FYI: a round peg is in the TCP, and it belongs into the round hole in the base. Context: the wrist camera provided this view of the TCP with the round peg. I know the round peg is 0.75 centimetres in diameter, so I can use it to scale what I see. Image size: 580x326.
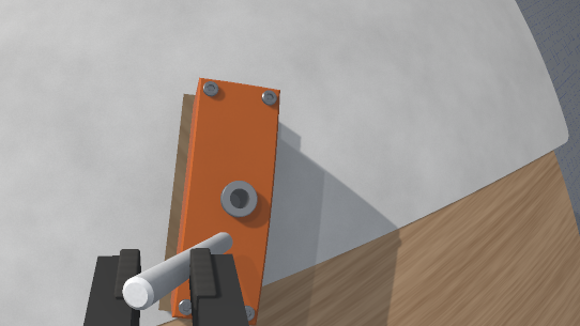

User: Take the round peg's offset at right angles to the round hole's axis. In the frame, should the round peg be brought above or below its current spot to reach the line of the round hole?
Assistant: Above
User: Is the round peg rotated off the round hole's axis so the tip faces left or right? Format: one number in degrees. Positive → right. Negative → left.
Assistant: 22
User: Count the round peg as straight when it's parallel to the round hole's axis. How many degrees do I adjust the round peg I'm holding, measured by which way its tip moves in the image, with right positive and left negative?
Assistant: -22°
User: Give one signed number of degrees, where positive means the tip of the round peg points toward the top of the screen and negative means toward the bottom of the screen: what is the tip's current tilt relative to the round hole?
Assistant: 7
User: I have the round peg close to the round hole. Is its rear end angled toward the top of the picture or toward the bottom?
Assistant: Bottom
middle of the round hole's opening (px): [239, 198]
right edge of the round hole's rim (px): [249, 198]
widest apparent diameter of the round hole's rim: 20 px
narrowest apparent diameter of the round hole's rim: 19 px
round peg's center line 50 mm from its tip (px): [180, 268]
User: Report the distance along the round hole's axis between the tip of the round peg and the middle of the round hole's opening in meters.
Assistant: Hard to tell from nearly end-on: probably 0.0000 to 0.0170 m. A look from the side would settle it.
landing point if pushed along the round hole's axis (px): [220, 240]
